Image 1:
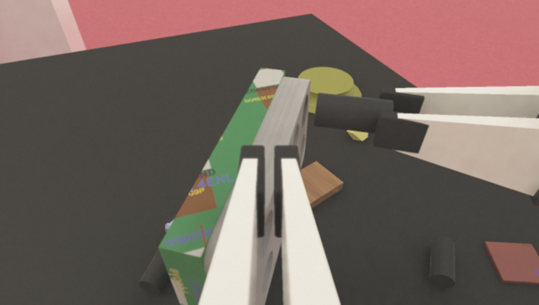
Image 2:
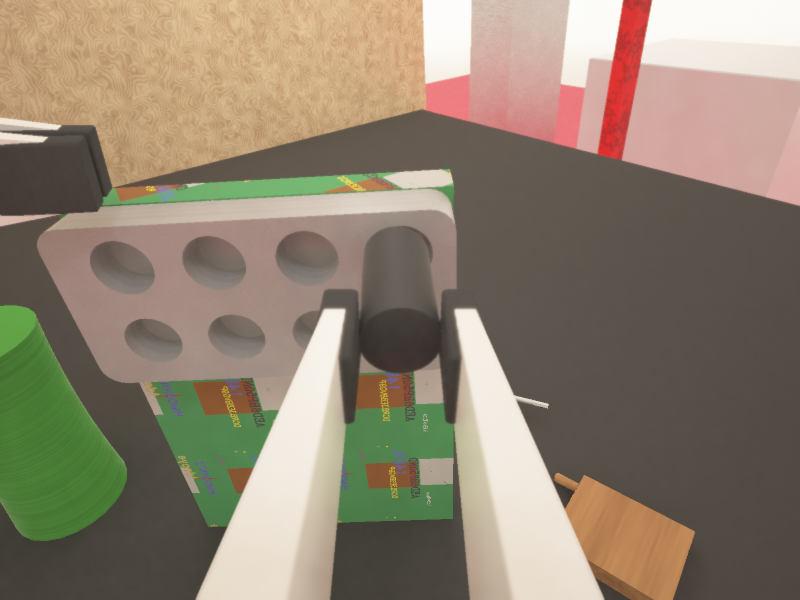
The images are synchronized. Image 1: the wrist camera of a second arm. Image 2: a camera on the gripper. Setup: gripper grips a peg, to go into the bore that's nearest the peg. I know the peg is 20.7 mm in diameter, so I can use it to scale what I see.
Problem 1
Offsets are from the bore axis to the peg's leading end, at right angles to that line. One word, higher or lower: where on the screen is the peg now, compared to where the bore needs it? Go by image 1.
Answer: higher
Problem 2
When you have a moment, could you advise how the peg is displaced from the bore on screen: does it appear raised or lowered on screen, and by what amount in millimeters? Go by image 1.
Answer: Raised, 2 mm
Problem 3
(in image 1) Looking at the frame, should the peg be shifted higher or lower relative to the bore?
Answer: Lower
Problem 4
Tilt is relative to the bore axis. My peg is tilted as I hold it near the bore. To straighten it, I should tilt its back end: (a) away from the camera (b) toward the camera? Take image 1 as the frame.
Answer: b
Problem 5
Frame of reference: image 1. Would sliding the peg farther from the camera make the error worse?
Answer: No
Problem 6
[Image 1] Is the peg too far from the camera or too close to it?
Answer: Too close to the camera, by 3 mm.
